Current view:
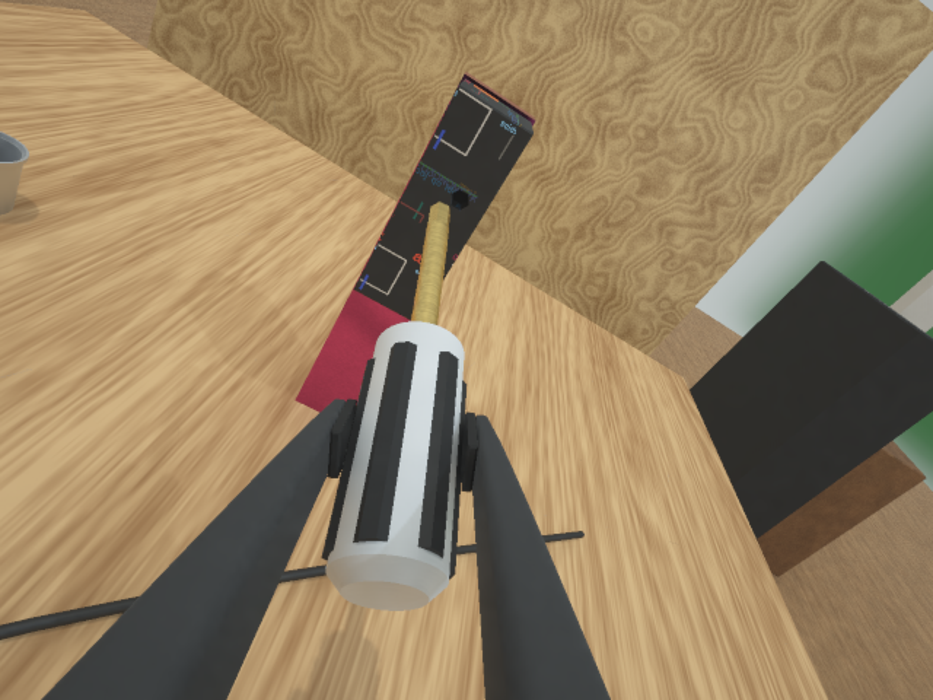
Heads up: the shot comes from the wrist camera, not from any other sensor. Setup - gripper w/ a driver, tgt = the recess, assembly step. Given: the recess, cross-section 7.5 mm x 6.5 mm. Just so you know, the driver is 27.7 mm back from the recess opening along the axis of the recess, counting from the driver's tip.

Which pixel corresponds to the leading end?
(440, 210)

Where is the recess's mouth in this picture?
(459, 199)

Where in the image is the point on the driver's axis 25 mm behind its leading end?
(433, 261)

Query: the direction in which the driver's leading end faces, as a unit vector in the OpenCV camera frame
[0.05, -0.74, 0.67]

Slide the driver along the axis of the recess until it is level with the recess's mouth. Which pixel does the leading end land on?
(449, 188)

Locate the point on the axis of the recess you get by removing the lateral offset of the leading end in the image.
(452, 223)

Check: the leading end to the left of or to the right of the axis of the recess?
left

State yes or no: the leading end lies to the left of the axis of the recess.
yes

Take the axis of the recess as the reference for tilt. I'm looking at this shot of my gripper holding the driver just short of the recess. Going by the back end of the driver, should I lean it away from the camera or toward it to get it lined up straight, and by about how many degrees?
Toward the camera, 15°

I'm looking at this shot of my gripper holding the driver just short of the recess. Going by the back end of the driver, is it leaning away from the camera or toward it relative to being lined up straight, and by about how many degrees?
Away from the camera, 15°

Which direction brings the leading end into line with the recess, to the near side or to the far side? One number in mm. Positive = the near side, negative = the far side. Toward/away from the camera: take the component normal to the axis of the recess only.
-2.6

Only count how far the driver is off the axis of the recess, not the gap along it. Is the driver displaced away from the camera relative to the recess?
No
